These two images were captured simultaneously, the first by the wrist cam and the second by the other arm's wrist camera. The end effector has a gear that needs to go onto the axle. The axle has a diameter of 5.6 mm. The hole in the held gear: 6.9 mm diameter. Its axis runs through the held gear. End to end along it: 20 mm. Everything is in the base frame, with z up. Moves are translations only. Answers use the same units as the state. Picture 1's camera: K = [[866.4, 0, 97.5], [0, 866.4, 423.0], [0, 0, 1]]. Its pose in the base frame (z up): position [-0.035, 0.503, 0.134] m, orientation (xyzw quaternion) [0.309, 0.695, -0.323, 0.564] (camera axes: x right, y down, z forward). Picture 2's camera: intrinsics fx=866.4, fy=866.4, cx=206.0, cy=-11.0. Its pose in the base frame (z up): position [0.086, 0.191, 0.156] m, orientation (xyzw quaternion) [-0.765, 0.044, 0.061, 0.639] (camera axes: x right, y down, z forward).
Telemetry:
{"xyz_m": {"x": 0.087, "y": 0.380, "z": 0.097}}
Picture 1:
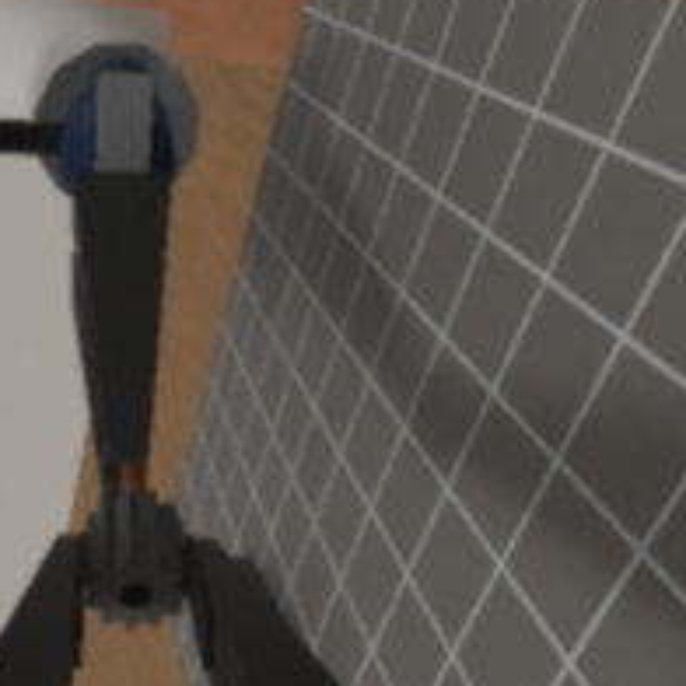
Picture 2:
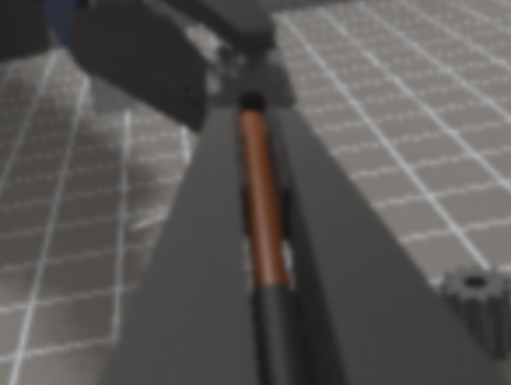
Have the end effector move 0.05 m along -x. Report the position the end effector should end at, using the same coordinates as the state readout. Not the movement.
{"x": 0.037, "y": 0.380, "z": 0.097}
